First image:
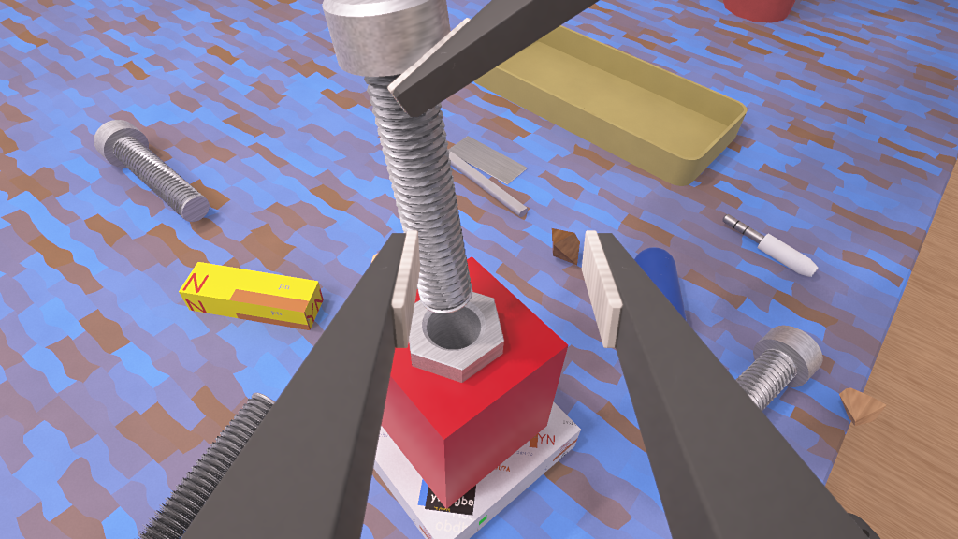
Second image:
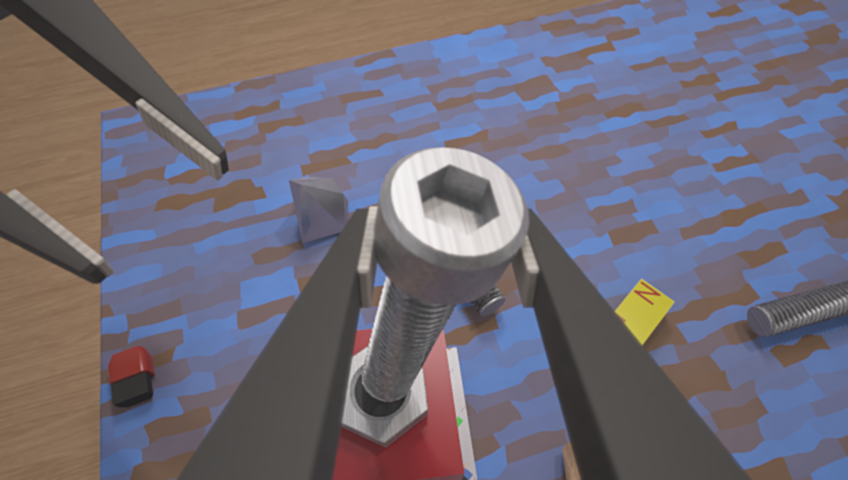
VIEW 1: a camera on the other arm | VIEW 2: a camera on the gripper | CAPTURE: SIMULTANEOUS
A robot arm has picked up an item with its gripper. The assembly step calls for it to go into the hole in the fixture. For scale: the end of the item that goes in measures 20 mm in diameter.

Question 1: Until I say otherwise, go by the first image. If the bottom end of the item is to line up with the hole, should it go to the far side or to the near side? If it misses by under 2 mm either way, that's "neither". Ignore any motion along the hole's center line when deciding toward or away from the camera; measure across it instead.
Near side
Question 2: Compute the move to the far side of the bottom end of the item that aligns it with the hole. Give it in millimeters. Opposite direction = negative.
-2.7
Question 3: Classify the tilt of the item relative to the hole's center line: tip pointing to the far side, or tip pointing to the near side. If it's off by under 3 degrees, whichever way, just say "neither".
Near side
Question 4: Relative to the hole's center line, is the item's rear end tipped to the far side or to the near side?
Far side
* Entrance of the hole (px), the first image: (453, 323)
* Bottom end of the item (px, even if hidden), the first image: (446, 295)
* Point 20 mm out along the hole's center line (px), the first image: (453, 292)
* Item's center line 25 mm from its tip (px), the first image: (435, 244)
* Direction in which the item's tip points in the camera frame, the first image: [0.11, 0.74, 0.66]
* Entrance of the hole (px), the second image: (380, 388)
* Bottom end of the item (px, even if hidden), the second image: (387, 376)
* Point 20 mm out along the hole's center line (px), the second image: (376, 373)
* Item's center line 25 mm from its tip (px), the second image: (397, 351)
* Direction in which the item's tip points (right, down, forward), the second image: [-0.19, 0.55, 0.82]
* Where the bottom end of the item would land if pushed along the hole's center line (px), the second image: (389, 386)
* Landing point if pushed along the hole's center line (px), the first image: (447, 318)
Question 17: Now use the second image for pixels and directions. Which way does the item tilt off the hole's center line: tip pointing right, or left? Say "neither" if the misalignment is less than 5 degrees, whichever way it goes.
Left
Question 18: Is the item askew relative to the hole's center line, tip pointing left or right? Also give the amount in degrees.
11 degrees left
